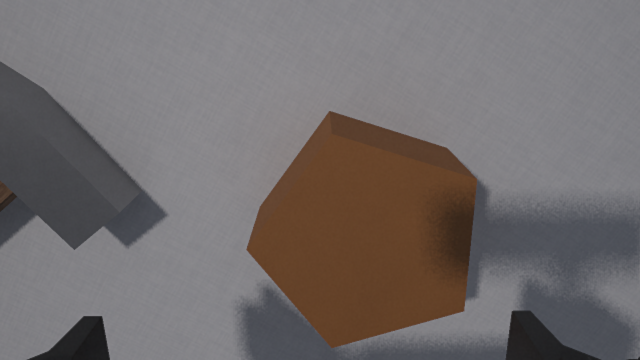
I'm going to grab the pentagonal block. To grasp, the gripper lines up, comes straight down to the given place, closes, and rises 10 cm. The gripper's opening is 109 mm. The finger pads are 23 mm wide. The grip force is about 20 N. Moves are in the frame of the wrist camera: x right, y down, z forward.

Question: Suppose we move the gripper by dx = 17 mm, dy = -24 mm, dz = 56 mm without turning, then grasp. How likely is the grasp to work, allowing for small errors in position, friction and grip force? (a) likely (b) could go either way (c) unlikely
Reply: a
